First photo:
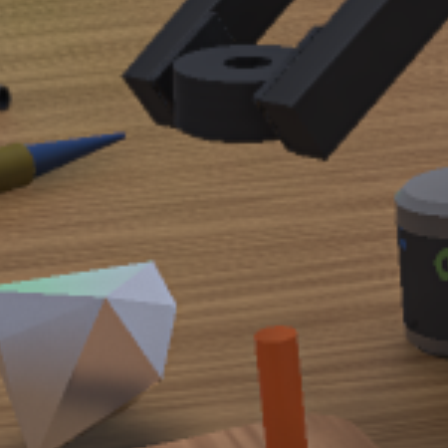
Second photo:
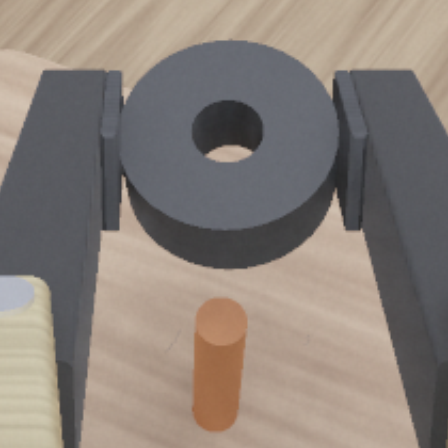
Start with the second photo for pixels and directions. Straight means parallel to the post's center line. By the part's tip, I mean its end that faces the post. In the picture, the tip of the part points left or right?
right
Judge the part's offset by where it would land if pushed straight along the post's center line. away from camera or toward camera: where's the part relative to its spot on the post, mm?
away from camera, 1.0 mm
